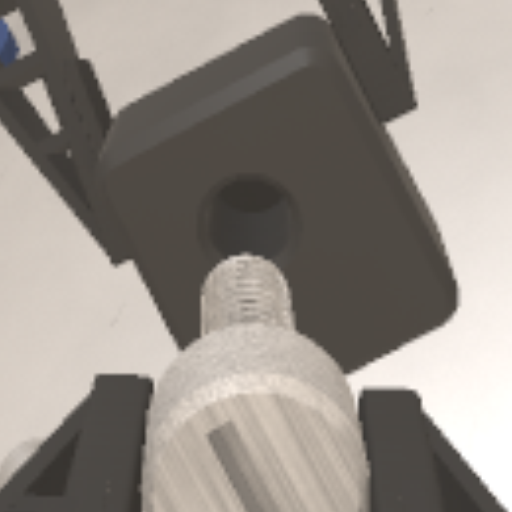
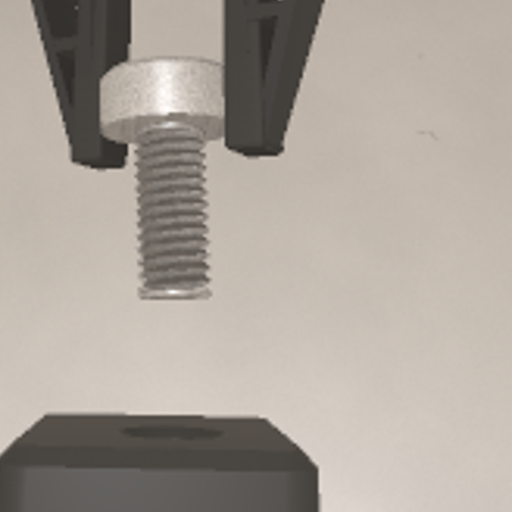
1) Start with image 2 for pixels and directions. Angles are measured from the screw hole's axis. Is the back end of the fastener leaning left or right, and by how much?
Left, 3°
